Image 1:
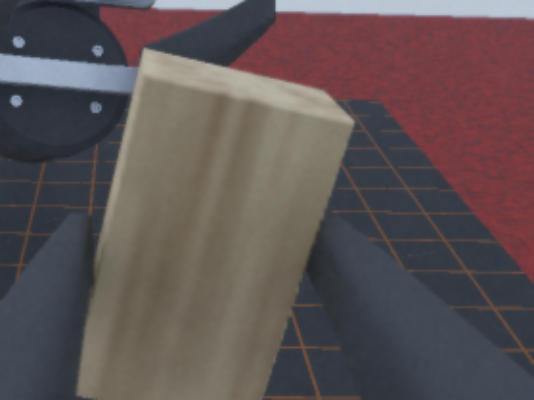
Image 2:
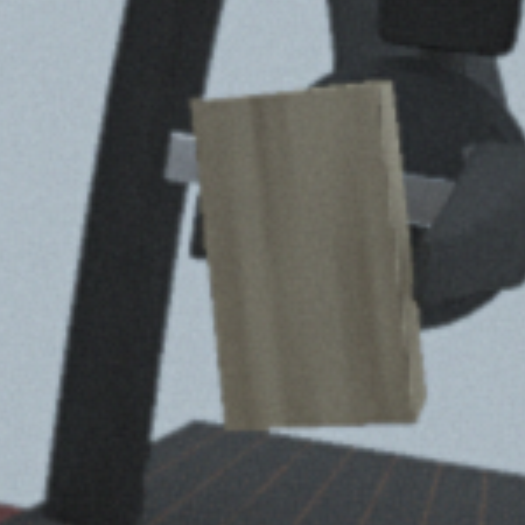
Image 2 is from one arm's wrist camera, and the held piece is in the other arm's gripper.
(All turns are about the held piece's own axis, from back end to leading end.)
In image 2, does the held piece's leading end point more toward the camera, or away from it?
toward
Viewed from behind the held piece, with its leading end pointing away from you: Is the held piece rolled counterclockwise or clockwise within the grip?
clockwise
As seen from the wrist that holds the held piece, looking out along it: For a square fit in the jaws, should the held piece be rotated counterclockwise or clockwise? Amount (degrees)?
counterclockwise, 15°
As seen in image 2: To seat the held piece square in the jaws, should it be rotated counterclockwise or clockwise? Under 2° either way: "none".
clockwise
